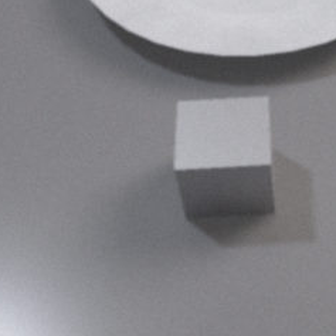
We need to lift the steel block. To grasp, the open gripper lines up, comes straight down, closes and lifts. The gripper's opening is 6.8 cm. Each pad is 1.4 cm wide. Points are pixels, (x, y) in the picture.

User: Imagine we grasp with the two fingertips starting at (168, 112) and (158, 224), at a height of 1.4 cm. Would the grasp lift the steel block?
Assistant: No.
